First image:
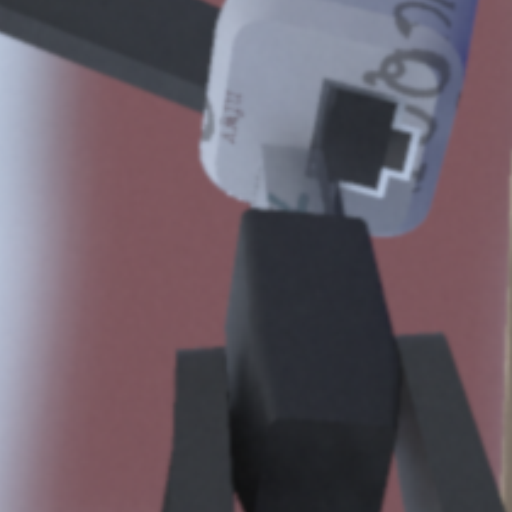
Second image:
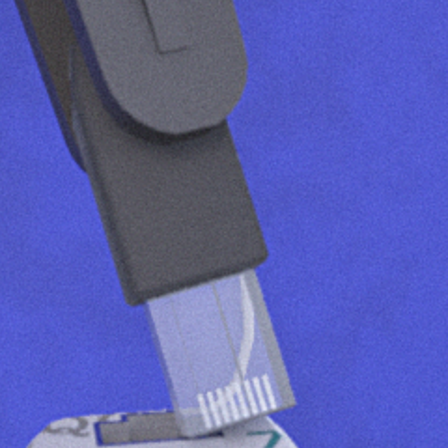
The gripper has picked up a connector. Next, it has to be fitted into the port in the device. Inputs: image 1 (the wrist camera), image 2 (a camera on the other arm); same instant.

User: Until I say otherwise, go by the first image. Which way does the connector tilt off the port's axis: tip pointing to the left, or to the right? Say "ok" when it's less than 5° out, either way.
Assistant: Left

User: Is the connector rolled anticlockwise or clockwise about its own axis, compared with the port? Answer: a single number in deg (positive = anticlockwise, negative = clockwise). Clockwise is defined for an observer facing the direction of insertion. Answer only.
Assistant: 1

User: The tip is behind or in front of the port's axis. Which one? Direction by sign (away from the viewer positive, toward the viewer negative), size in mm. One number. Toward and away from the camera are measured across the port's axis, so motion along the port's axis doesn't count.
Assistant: 8.4

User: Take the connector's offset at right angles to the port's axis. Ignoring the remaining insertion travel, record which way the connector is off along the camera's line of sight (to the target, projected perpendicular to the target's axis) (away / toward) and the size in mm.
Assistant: Away, 8.4 mm

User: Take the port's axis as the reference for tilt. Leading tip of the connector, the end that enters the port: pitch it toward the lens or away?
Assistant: Toward the lens

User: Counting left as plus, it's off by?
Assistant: 5.4 mm
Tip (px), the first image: [283, 192]
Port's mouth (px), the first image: [353, 138]
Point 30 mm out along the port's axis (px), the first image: [292, 356]
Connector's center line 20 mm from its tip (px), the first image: [299, 306]
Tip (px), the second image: [237, 421]
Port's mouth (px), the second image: [156, 429]
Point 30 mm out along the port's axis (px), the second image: [143, 157]
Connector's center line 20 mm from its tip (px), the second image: [182, 240]
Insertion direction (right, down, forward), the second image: [0.05, 0.99, 0.16]
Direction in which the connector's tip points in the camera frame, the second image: [0.29, 0.95, -0.08]
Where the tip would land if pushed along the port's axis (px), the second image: [238, 441]
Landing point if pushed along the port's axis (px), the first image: [288, 179]

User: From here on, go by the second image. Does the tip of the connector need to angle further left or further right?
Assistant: Further left

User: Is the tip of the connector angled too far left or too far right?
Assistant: Too far right

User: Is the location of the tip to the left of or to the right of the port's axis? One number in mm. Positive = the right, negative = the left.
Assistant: 8.8

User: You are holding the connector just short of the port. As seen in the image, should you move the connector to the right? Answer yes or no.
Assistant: No

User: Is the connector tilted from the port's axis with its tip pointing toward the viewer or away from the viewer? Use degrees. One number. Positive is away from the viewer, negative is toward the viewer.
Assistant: -13

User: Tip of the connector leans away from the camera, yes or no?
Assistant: No
